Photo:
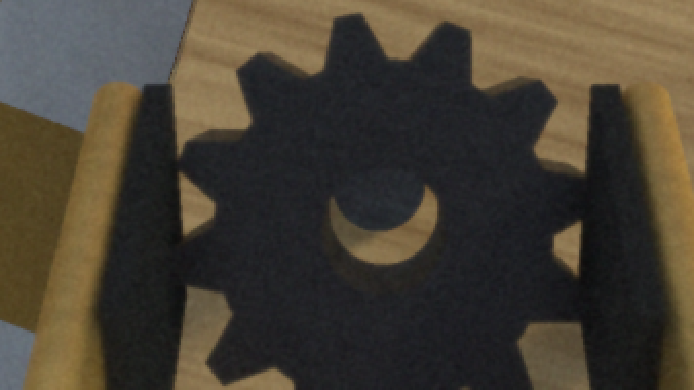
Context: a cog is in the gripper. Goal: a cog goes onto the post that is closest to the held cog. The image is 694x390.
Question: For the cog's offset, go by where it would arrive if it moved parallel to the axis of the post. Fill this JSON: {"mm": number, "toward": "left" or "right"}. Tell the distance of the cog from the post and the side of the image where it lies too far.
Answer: {"mm": 1, "toward": "right"}

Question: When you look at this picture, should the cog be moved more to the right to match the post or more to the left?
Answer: left

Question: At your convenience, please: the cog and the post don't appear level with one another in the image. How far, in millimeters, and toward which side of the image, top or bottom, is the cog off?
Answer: Toward the bottom, 2 mm

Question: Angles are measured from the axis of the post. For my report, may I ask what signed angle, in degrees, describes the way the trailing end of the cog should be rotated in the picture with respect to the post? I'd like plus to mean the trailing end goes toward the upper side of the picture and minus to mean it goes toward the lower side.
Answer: +5°
